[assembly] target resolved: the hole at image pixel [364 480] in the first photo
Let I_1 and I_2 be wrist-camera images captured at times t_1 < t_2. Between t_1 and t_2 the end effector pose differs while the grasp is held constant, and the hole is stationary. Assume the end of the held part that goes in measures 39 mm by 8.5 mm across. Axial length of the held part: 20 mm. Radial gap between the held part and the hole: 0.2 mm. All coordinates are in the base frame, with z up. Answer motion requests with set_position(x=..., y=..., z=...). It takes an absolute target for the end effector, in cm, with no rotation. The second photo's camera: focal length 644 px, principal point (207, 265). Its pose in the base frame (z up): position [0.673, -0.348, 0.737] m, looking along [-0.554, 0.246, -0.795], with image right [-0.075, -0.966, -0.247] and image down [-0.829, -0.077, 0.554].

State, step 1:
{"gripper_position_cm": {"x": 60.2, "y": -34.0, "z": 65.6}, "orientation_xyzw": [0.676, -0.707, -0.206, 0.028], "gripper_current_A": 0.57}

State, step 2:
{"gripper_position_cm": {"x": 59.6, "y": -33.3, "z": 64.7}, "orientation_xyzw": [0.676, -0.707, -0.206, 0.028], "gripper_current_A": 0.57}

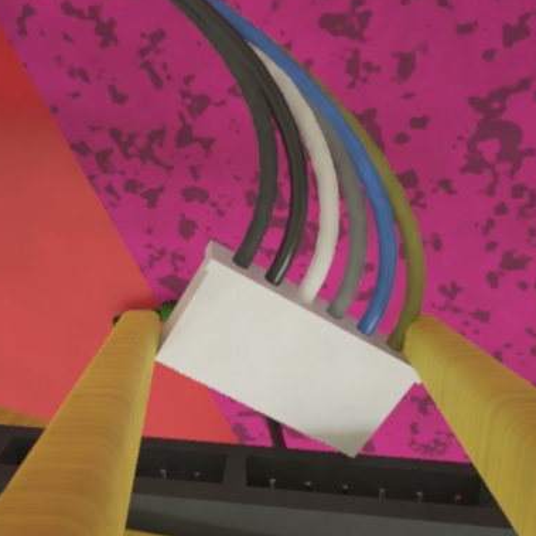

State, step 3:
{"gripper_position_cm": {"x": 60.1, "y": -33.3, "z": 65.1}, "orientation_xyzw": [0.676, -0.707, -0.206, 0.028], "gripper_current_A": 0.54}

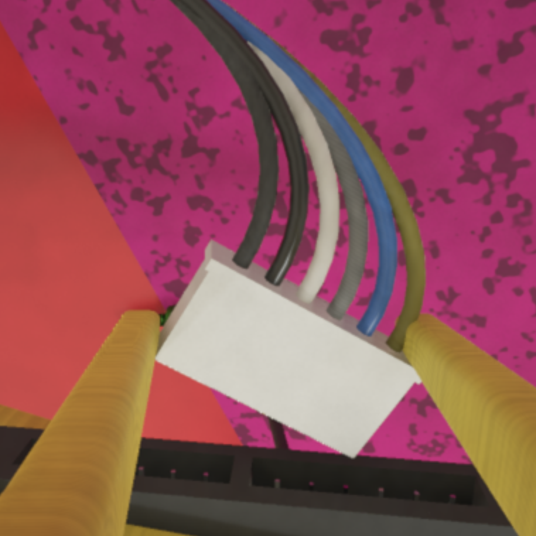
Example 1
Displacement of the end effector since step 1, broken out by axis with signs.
{"x": -0.1, "y": 0.7, "z": -0.5}
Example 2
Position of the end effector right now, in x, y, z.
{"x": 60.1, "y": -33.3, "z": 65.1}
